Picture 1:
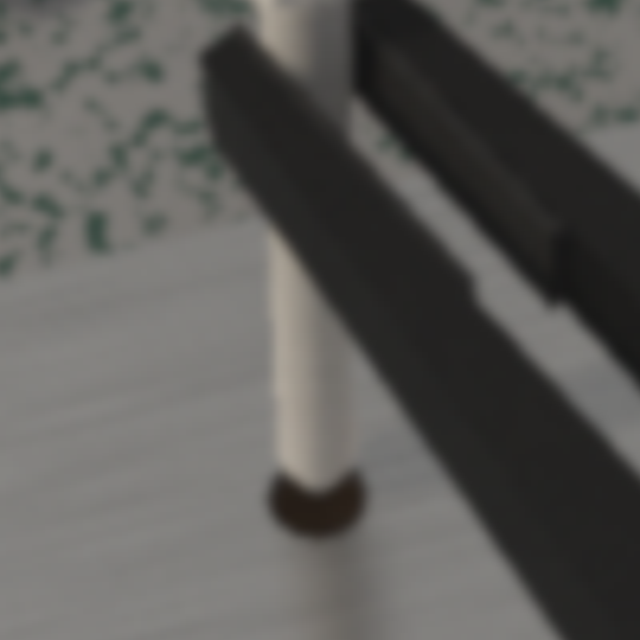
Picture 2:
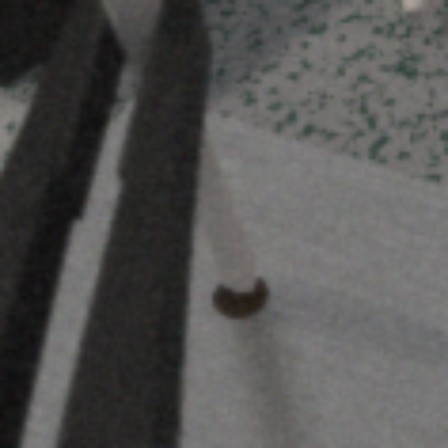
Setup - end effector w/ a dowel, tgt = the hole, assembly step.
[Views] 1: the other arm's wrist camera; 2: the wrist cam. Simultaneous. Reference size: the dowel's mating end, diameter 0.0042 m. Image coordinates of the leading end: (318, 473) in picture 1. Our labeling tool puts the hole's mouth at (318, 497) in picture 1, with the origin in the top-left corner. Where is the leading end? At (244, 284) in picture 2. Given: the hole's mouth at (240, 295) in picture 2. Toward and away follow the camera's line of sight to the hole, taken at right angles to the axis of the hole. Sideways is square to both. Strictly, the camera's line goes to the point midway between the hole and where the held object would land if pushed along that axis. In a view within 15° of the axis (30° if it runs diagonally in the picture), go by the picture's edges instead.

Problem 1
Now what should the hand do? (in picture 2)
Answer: Swing the dowel's top 3° right and 5° away from the camera, pivoting on its leading end. Move the dowel 0.7 mm left. Then slide it straight in.
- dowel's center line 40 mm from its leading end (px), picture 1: (306, 47)
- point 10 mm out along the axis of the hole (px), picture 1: (306, 388)
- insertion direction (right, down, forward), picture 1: [0.01, 0.54, 0.84]
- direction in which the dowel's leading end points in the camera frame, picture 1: [-0.04, 0.47, 0.88]
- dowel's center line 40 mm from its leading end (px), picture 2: (138, 17)
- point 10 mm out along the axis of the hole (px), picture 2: (219, 231)
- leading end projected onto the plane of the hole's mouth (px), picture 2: (246, 291)
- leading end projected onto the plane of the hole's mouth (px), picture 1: (320, 486)
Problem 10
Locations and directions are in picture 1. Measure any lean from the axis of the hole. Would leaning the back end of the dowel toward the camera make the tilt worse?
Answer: Yes
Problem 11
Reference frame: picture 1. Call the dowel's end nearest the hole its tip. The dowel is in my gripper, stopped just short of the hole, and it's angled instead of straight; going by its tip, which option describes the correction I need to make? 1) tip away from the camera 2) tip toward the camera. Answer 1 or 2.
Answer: 2
